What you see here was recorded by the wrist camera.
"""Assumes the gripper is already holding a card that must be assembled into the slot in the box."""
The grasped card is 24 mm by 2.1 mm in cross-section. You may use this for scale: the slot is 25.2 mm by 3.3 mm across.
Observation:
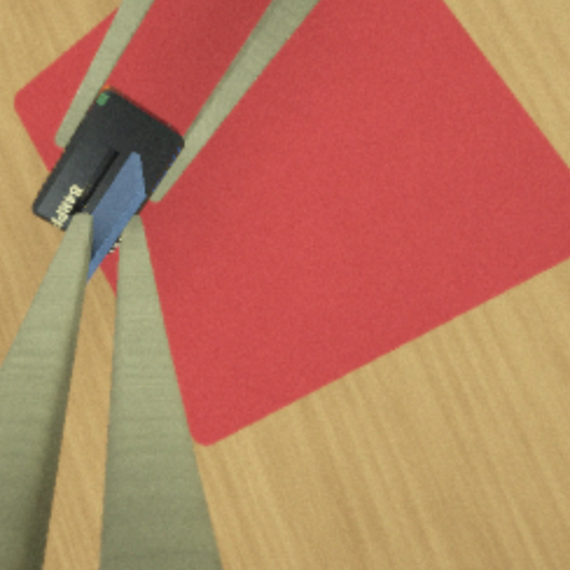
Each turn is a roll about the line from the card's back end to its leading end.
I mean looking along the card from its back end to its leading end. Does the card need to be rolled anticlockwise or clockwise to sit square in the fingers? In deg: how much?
anticlockwise, 32°

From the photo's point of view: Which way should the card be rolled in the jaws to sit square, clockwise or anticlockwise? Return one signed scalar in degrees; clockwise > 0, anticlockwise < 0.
-32

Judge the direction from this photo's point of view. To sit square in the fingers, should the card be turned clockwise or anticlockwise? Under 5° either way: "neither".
anticlockwise

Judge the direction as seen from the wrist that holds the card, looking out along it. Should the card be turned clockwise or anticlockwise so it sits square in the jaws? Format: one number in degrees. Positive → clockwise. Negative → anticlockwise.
-32
